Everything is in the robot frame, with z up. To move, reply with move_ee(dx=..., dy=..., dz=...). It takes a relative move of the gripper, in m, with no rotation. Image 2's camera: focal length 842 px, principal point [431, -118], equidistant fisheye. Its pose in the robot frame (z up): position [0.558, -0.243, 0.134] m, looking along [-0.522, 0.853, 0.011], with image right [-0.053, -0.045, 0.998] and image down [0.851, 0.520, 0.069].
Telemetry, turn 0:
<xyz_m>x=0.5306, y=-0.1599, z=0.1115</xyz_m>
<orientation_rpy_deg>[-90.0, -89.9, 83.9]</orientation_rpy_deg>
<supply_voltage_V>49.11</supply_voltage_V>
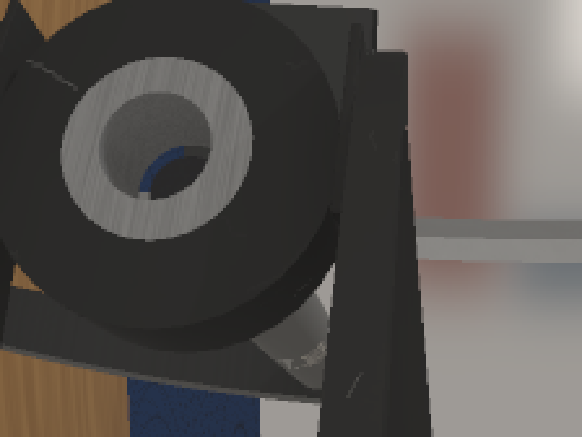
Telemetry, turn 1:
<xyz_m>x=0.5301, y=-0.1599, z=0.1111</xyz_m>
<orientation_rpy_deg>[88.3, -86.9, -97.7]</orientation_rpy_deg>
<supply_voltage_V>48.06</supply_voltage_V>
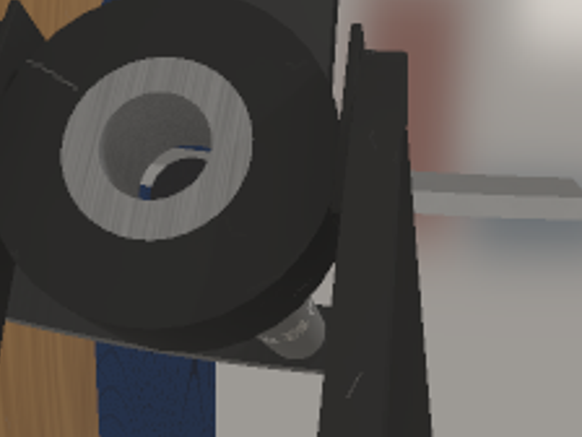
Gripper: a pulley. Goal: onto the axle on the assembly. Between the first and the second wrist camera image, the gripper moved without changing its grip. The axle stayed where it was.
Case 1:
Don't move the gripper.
move_ee(dx=0.0000, dy=0.0000, dz=0.0000)
